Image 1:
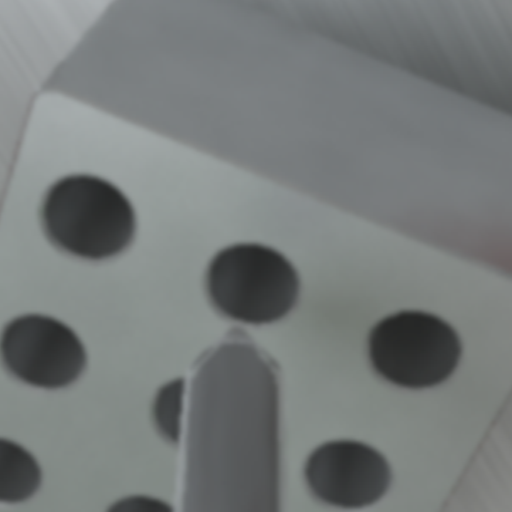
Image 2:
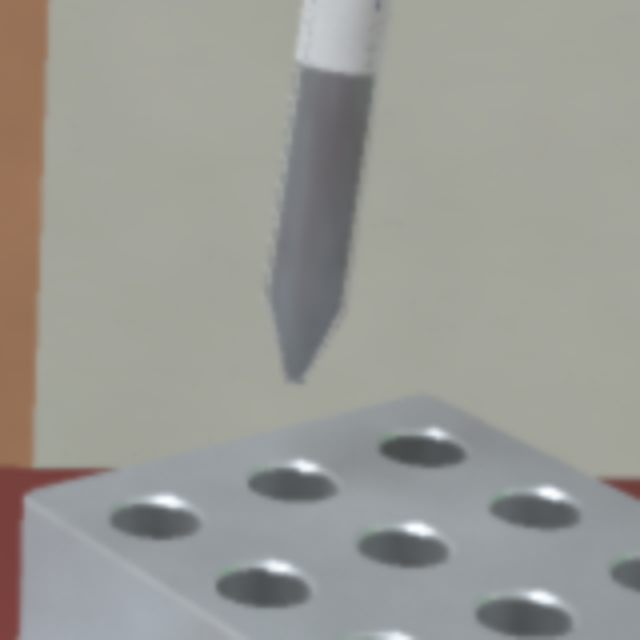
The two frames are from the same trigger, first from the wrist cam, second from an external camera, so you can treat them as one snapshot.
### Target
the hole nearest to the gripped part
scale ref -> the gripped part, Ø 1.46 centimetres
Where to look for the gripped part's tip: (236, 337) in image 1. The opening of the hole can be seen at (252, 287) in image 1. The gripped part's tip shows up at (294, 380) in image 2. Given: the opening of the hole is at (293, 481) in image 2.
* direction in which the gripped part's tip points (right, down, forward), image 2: [-0.13, 0.99, 0.07]
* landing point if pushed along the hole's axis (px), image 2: (289, 479)
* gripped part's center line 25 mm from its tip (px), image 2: (314, 237)
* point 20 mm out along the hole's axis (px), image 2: (298, 371)
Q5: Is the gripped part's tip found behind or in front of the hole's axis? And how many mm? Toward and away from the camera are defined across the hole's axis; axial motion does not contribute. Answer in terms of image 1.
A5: 1 mm in front
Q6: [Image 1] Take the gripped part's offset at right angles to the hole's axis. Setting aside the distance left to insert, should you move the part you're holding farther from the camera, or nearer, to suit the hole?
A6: Farther
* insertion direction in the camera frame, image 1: [0.15, -0.50, 0.85]
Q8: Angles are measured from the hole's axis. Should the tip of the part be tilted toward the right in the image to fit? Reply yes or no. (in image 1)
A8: yes
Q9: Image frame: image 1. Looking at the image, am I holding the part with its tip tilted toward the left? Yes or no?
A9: Yes
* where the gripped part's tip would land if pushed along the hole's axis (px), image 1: (255, 281)
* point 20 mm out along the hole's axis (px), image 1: (230, 349)
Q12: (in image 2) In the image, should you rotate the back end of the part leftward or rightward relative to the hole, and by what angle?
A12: Leftward, 5.1°
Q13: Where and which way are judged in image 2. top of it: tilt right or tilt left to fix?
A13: left
